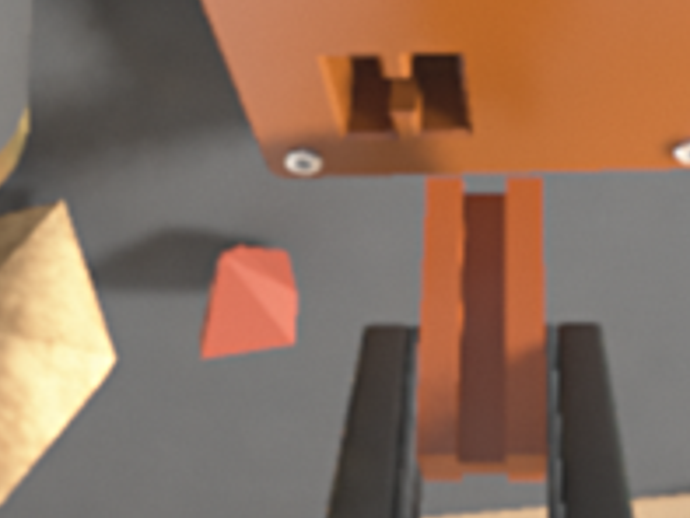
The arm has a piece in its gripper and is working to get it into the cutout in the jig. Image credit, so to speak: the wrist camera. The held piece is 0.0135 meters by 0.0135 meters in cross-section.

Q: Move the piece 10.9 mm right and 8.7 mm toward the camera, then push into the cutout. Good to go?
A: No. That move goes the wrong way. Tilt the piece's rear end 7° toward the camera, pivoting on its tip. Shift the piece 10.9 mm left and 8.7 mm toward the camera. Then guide it straight in.

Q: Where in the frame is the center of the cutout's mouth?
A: (399, 98)

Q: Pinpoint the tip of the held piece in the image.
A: (485, 201)

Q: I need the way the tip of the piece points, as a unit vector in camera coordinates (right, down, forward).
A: [0.00, -0.87, 0.50]

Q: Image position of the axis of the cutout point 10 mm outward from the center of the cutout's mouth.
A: (394, 168)

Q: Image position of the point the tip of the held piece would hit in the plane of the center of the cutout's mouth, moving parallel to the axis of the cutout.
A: (486, 143)

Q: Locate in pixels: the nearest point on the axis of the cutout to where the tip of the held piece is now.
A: (395, 157)
